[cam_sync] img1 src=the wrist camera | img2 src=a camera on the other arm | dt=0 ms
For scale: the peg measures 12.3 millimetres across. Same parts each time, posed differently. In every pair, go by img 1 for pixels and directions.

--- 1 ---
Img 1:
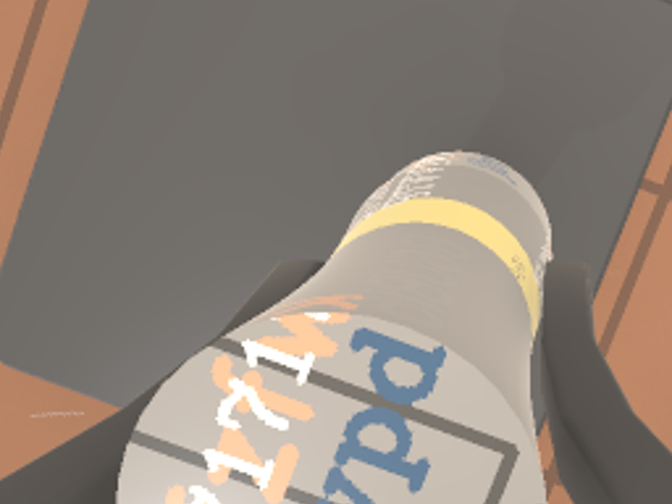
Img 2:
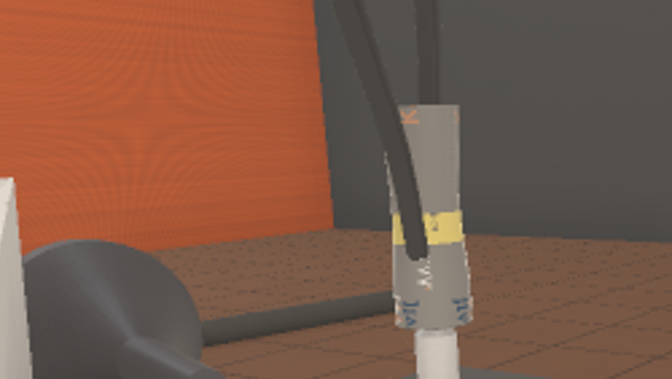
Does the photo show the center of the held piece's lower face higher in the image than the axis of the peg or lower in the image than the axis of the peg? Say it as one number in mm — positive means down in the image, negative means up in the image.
0

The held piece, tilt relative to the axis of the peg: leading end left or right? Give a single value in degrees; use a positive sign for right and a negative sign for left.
0

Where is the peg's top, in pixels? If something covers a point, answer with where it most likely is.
[460, 240]

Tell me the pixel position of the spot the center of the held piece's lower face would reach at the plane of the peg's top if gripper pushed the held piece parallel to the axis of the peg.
[460, 240]

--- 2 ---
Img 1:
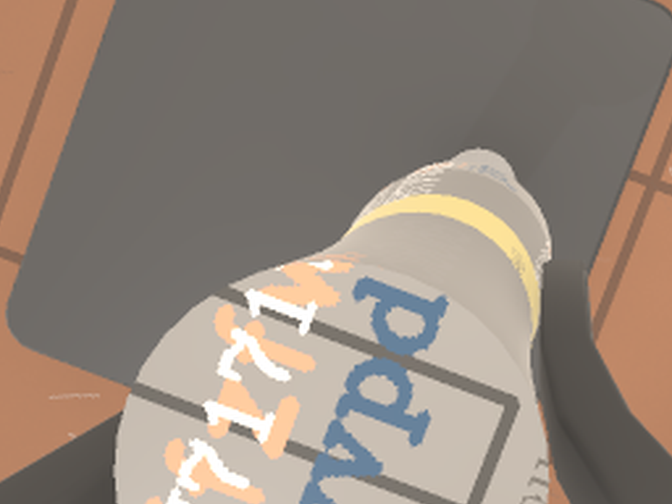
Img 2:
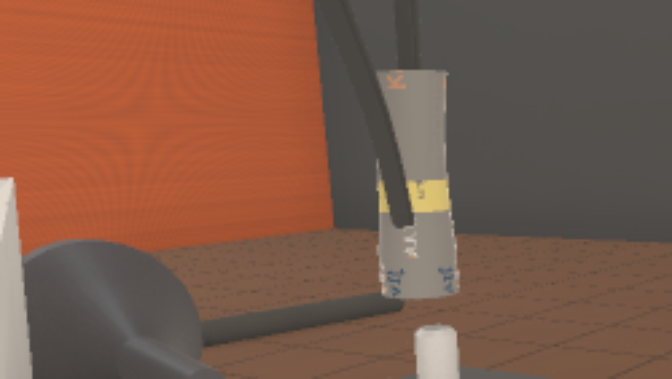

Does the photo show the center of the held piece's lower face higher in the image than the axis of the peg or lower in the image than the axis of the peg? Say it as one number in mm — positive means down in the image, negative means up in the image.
+3

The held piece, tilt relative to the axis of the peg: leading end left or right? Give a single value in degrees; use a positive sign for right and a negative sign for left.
0

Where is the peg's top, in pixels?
[459, 212]

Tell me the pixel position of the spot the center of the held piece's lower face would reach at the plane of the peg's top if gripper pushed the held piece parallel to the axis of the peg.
[467, 238]
